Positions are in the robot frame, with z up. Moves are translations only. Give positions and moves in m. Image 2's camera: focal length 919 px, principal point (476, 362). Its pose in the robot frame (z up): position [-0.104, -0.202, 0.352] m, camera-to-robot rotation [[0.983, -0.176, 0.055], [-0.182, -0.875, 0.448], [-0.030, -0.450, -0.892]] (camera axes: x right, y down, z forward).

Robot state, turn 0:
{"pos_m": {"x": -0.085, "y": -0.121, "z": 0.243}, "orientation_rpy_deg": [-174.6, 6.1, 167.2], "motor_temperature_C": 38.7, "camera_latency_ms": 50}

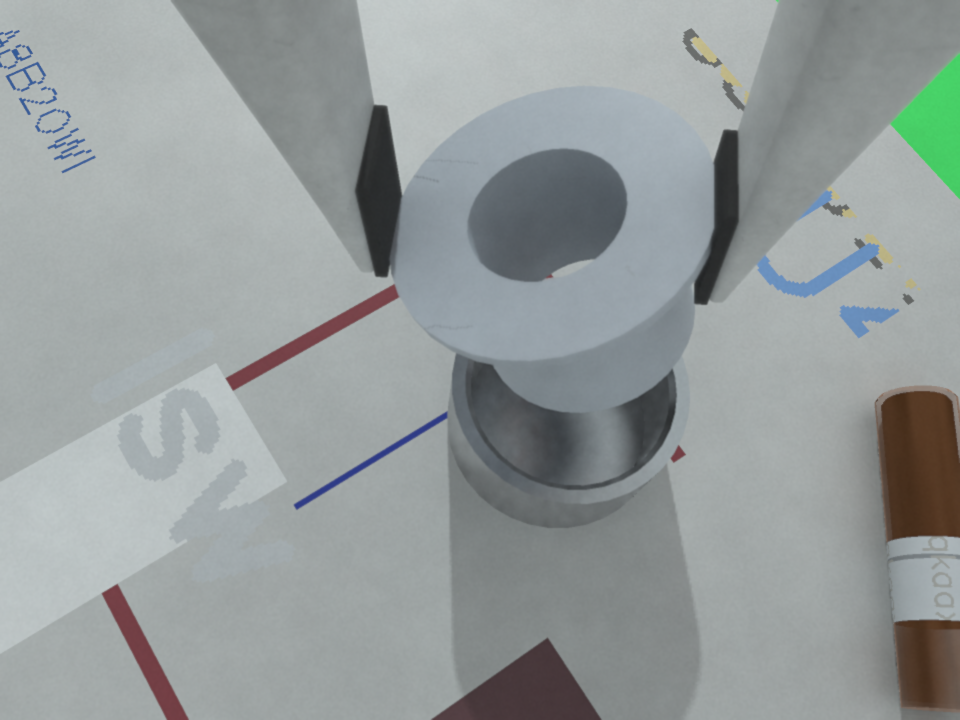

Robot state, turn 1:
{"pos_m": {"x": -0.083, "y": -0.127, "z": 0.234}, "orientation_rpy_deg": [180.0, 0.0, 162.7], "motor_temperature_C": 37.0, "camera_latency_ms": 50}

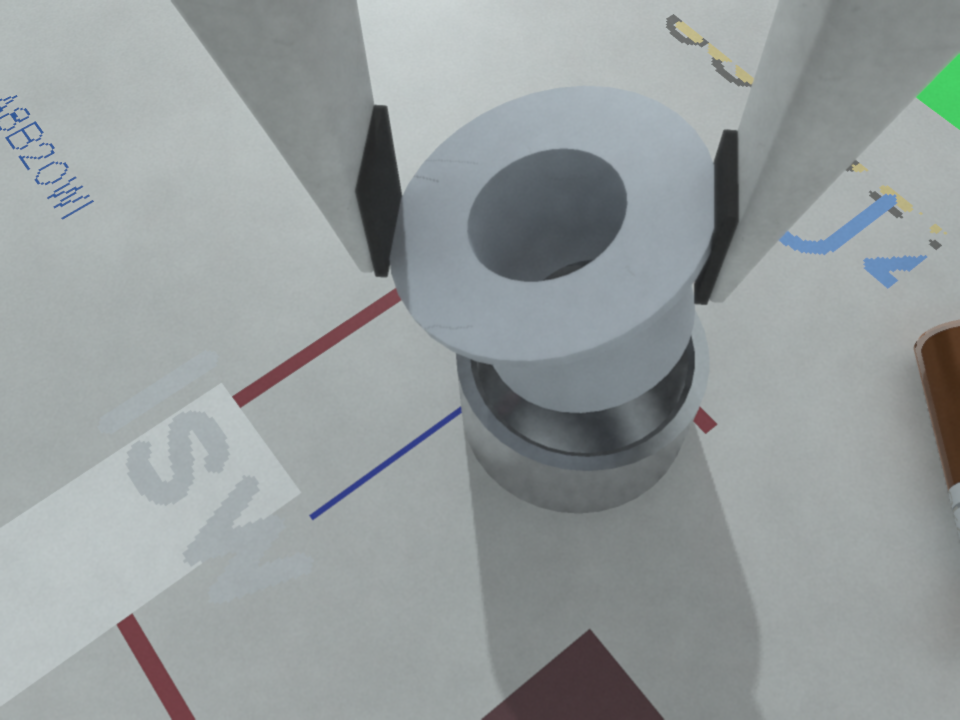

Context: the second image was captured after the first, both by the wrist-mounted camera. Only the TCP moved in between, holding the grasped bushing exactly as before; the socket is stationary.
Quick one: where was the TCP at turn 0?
{"x": -0.085, "y": -0.121, "z": 0.243}
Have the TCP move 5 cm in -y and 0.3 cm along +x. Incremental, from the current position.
{"x": 0.003, "y": -0.050, "z": 0.000}
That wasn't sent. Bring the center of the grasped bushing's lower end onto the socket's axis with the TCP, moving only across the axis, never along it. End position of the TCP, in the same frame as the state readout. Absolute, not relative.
{"x": -0.084, "y": -0.130, "z": 0.234}
